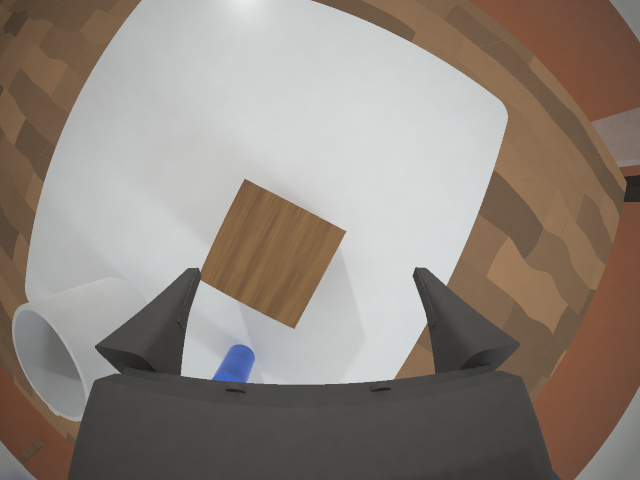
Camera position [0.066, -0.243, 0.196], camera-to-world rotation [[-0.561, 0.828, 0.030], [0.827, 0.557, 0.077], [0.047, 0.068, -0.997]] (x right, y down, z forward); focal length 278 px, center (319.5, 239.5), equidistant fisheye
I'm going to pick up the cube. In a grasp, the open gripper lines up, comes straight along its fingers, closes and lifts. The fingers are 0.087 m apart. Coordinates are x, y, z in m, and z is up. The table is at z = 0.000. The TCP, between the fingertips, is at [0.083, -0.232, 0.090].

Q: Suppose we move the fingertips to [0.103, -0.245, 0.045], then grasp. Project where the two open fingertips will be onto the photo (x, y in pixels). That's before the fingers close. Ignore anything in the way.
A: [194, 272] and [345, 274]

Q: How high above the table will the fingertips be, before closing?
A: 0.045 m

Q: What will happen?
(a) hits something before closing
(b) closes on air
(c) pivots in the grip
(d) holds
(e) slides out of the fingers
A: d

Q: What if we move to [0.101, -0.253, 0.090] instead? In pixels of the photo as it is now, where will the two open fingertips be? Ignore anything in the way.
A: [145, 278] and [347, 282]

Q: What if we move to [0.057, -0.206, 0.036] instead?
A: [293, 243] and [434, 242]

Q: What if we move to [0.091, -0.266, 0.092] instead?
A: [130, 241] and [335, 242]

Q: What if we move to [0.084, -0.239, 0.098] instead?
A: [176, 266] and [406, 267]

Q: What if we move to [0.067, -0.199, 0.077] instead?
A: [291, 279] and [469, 274]

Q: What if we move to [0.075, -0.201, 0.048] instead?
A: [281, 277] and [432, 275]

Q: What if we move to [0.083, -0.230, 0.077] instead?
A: [214, 268] and [406, 268]

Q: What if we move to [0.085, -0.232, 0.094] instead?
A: [193, 278] and [414, 278]
